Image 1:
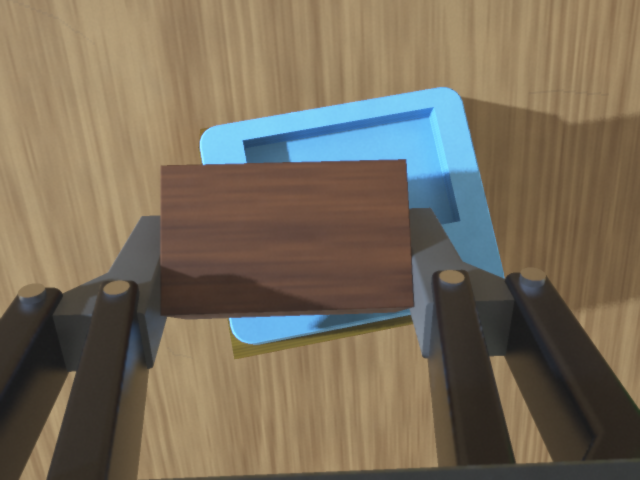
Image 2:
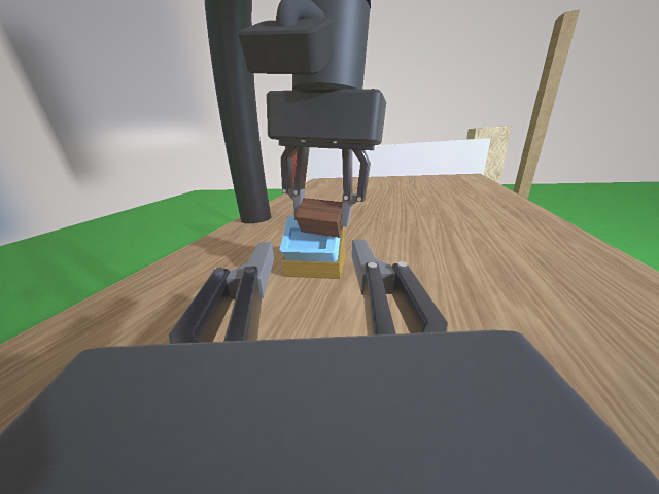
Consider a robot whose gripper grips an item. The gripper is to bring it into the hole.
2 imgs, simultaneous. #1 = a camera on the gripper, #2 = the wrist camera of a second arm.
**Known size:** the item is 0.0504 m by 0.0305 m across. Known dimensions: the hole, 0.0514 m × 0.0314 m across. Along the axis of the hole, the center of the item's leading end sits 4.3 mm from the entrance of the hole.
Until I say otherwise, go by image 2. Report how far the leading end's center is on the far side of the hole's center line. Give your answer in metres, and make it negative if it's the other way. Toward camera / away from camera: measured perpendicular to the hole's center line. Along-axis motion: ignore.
+0.0073
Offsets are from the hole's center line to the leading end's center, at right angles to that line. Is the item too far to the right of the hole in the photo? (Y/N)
Y
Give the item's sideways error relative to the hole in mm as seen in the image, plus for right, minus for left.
+24.2 mm
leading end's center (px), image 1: (289, 253)
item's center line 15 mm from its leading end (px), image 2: (321, 217)
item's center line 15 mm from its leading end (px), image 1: (288, 245)
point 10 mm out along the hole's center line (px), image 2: (305, 233)
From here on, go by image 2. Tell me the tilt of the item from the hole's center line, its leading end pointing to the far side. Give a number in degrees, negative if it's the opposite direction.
-1
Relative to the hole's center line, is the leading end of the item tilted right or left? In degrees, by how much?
1° left
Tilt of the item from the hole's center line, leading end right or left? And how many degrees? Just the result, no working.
1° left
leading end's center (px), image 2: (323, 225)
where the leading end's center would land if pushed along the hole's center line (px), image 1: (290, 256)
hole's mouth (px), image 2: (307, 237)
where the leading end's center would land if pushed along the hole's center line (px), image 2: (324, 227)
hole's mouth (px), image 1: (351, 180)
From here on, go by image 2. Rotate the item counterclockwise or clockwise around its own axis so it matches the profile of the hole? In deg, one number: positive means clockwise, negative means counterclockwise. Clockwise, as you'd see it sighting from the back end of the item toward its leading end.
-9
